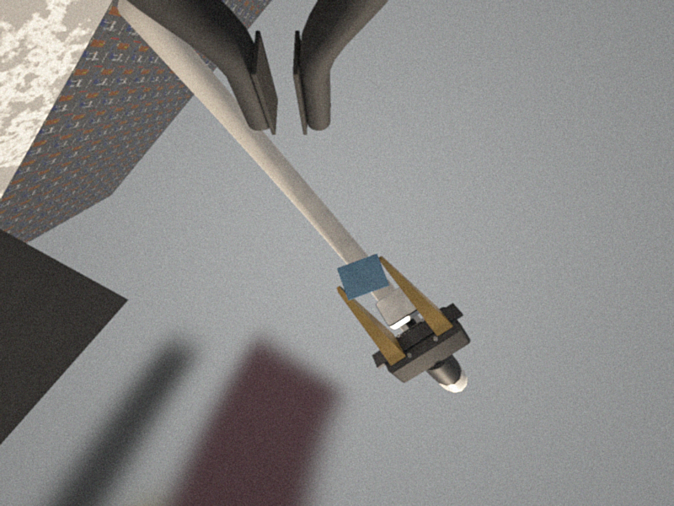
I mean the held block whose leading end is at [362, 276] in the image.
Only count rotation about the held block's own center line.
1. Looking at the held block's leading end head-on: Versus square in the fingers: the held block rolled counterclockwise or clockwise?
Clockwise

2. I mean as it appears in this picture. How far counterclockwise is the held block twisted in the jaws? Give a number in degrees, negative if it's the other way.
-15

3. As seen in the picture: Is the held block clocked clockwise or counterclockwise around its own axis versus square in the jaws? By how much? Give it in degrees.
Clockwise, 15°

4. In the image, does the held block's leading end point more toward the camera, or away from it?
Toward
